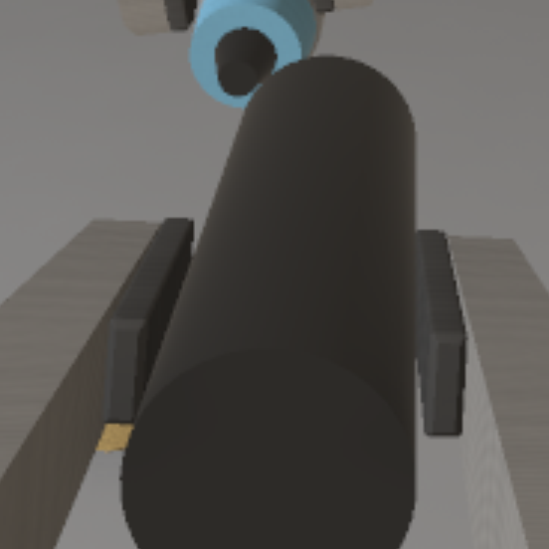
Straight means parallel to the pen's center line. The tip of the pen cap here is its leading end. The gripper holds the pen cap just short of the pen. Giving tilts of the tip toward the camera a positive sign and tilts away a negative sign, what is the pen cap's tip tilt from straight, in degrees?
-5°
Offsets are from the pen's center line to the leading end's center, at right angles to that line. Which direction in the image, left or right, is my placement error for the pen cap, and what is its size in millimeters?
Right, 10.8 mm
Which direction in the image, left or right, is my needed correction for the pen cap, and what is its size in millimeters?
Left, 10.8 mm
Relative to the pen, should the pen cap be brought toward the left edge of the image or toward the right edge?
It should be brought toward the left edge.
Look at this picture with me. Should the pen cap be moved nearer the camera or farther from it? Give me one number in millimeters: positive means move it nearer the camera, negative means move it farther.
-3.3 mm
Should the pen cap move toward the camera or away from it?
away
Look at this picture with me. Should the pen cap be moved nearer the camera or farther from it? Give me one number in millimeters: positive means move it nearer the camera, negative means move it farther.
-3.3 mm
